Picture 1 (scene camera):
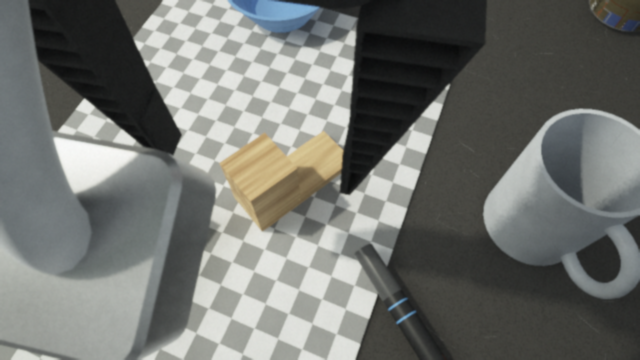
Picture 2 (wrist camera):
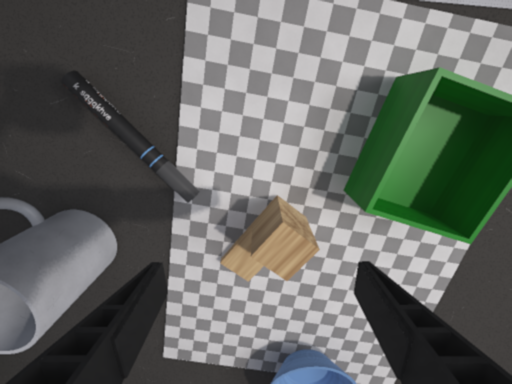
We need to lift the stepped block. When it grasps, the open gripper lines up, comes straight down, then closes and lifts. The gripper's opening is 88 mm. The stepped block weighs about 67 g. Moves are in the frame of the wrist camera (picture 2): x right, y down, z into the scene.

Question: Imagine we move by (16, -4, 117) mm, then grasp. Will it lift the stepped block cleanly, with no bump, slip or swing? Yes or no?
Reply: Yes

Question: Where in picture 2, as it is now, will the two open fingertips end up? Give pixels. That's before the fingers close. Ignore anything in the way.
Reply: (228, 229) and (321, 229)

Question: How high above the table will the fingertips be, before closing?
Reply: 21 mm

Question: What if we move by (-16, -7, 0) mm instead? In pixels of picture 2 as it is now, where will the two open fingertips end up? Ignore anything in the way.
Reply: (132, 262) and (321, 261)

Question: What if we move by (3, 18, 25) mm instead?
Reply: (187, 294) and (342, 294)
